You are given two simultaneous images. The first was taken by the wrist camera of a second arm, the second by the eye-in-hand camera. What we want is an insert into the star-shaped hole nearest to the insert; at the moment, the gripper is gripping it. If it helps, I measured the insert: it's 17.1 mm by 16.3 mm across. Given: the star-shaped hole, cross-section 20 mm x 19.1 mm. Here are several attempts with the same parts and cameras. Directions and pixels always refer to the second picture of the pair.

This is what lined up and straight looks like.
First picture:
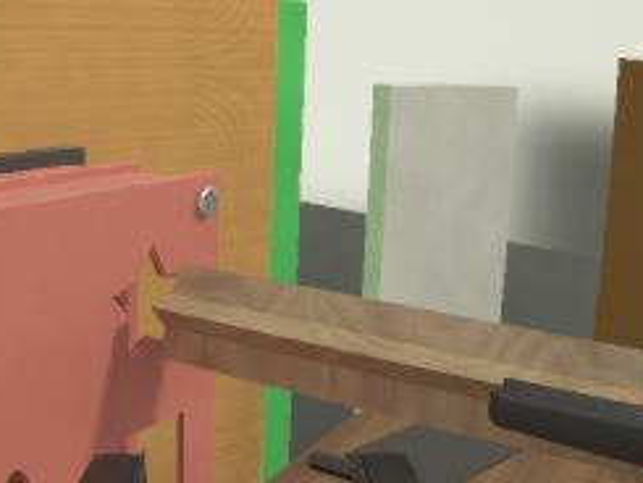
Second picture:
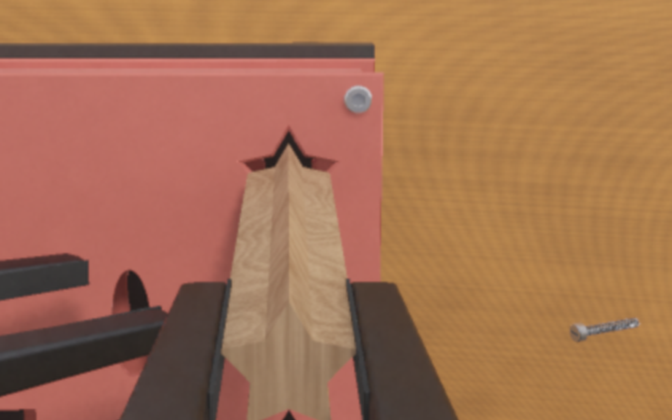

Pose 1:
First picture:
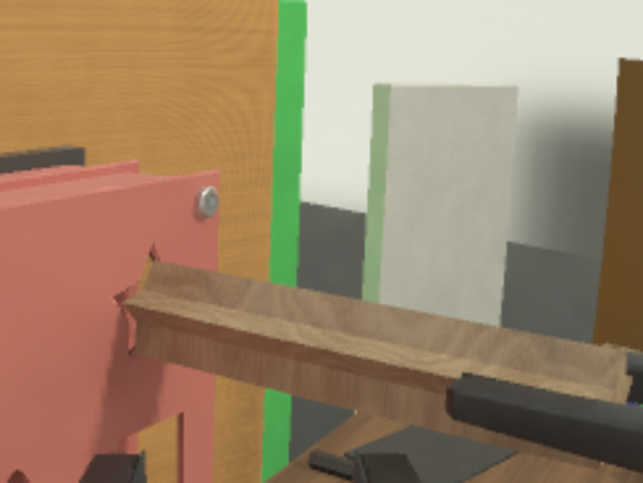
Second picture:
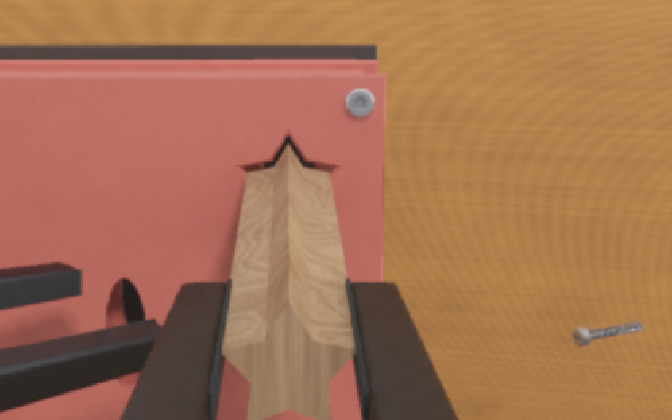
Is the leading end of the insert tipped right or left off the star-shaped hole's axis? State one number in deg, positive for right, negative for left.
0
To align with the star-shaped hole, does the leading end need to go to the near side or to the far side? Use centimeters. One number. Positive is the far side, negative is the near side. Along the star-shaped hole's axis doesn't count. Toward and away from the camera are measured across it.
-0.04
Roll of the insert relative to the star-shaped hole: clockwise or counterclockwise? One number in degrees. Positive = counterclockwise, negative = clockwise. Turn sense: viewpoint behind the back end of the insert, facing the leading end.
0
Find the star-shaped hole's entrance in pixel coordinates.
[288, 183]
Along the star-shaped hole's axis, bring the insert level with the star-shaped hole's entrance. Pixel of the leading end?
[288, 185]
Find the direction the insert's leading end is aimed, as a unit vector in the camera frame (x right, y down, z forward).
[-0.01, -0.19, 0.98]

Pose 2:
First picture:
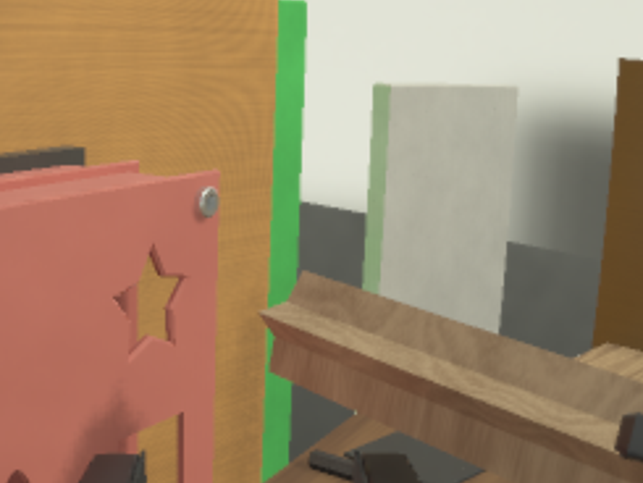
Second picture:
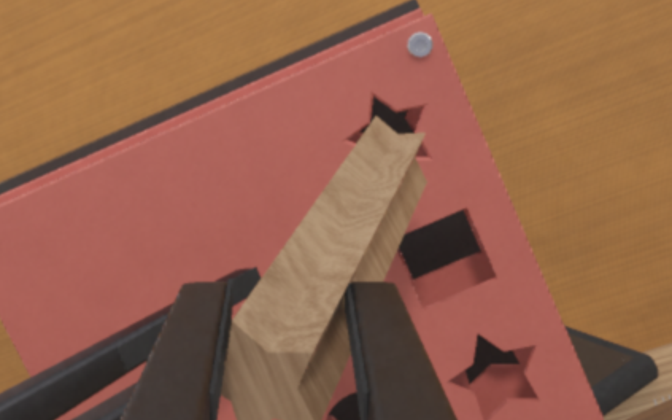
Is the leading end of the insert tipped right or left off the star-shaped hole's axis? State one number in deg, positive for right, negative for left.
16
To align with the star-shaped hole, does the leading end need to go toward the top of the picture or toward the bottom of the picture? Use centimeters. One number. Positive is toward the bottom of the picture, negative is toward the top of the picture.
0.20
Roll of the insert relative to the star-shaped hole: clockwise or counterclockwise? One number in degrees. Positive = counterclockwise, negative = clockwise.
-3
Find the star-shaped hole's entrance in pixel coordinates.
[391, 136]
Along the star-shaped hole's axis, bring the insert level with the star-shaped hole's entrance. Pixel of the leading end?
[378, 127]
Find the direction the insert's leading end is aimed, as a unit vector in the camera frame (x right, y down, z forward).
[0.28, -0.29, 0.91]
